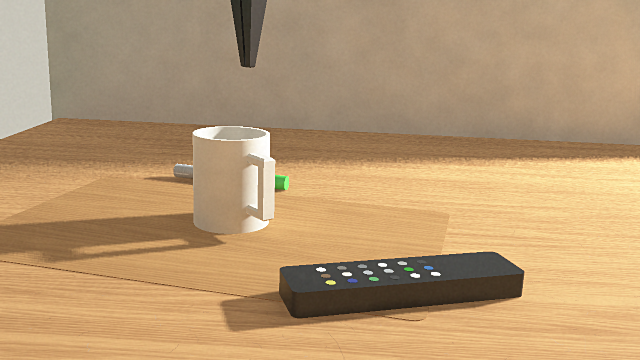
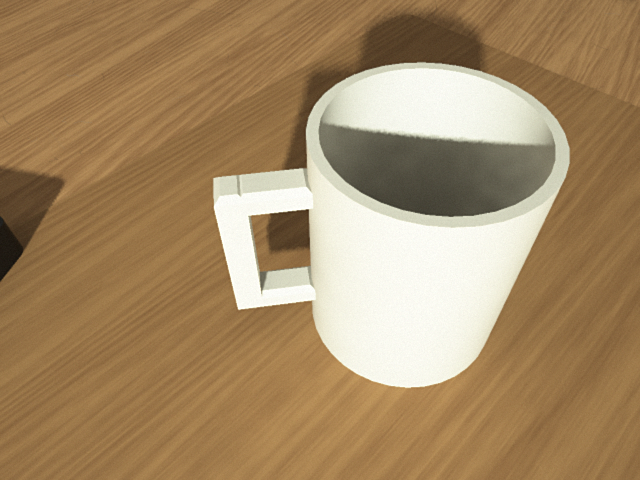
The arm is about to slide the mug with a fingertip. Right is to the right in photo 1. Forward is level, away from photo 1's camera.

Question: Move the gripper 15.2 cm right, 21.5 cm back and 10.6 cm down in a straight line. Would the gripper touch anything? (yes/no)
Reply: no
